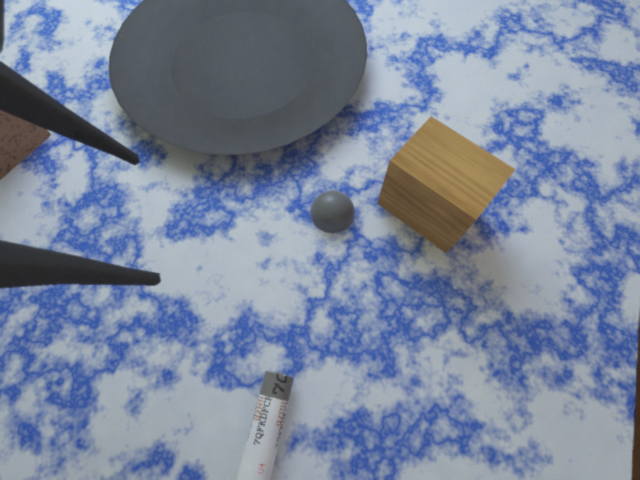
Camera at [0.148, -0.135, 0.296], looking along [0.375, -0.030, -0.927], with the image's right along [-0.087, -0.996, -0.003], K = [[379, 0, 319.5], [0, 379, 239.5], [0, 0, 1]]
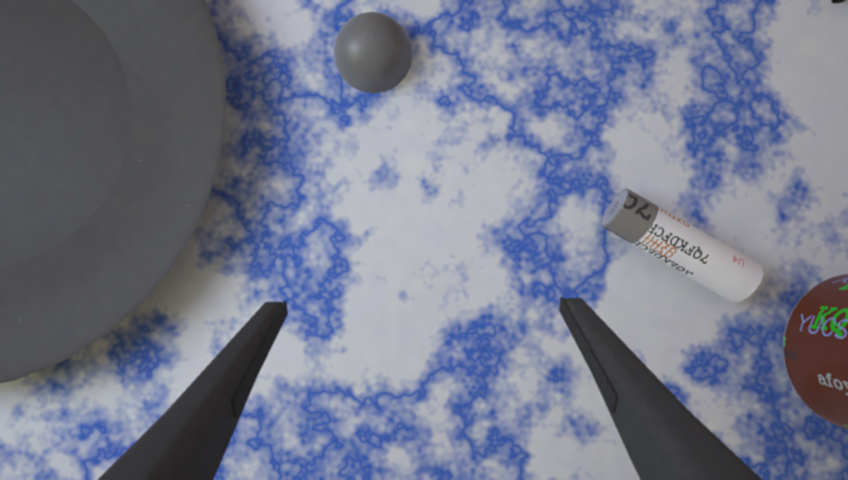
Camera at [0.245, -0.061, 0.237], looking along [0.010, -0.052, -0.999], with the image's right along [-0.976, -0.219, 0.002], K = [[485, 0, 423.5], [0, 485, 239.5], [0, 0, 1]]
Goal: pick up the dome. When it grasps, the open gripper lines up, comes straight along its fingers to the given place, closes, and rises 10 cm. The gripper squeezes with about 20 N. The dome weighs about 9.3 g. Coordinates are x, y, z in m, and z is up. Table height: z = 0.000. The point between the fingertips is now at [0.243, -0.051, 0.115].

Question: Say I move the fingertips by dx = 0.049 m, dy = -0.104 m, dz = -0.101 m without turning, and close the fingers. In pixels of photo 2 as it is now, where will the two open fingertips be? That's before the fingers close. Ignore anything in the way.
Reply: [297, 48] and [442, 47]

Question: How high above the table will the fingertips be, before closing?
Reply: 0.014 m

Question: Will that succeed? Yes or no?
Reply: No
